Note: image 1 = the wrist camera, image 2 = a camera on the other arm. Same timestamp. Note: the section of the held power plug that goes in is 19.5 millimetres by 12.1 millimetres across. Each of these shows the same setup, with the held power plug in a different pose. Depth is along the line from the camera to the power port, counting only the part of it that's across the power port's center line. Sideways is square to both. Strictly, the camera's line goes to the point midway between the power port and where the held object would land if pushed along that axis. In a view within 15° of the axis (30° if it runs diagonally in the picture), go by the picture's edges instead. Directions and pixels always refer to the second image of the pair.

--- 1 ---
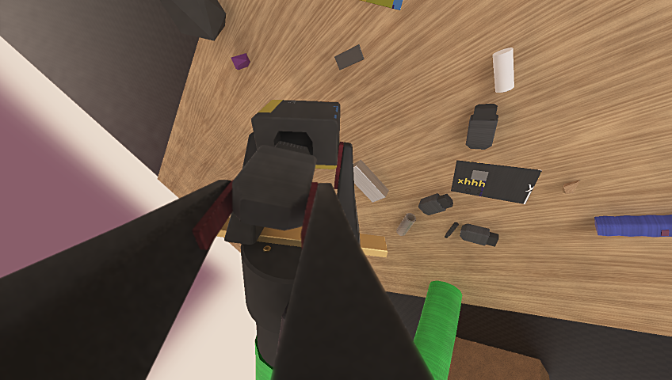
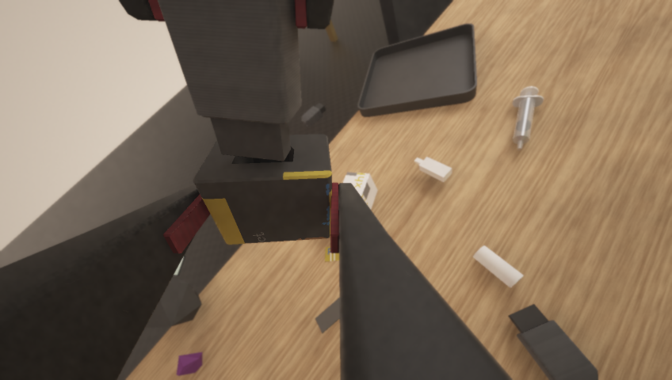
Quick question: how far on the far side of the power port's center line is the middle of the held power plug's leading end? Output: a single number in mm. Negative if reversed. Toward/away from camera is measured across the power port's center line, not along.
-4.2

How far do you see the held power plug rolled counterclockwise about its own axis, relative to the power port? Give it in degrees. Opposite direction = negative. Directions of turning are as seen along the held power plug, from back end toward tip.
-12
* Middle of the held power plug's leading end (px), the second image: [260, 148]
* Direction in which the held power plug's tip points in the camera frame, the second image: [-0.05, 0.78, 0.63]

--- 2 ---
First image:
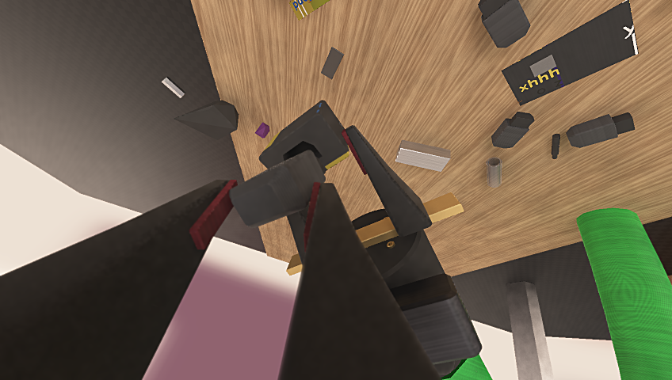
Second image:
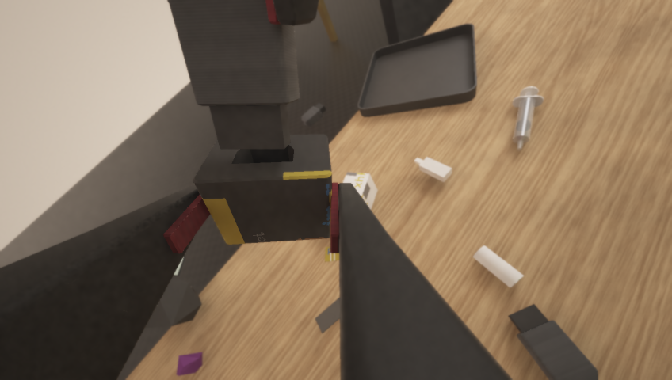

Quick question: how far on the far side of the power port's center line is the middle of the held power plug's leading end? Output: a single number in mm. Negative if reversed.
-4.5

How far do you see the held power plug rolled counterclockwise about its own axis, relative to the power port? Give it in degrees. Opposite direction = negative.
-8
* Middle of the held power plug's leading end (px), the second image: [259, 144]
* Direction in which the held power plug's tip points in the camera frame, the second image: [0.02, 0.90, 0.44]

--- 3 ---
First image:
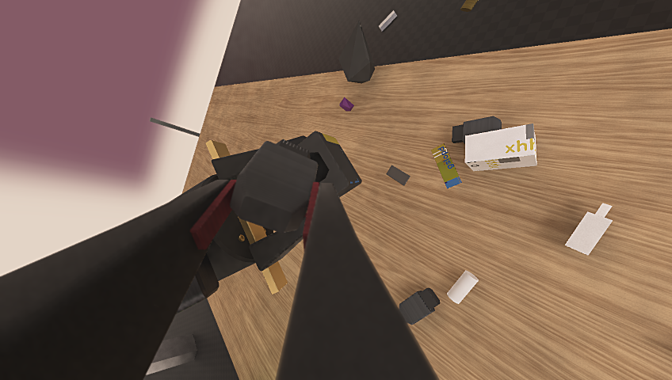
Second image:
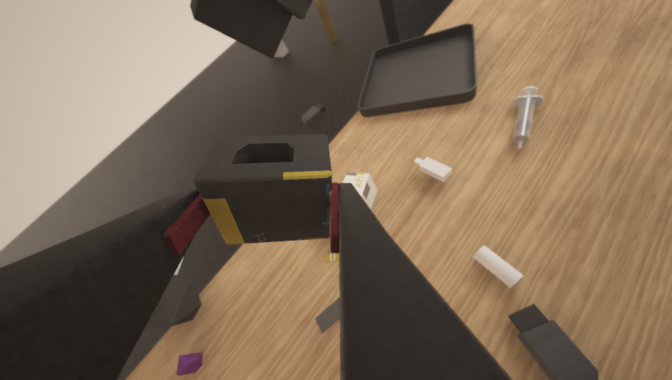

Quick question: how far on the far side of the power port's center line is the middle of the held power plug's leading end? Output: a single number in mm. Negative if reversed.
6.1

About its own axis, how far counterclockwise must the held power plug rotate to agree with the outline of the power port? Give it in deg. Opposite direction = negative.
-25
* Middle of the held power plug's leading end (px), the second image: [232, 31]
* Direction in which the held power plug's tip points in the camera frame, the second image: [-0.56, 0.64, 0.52]
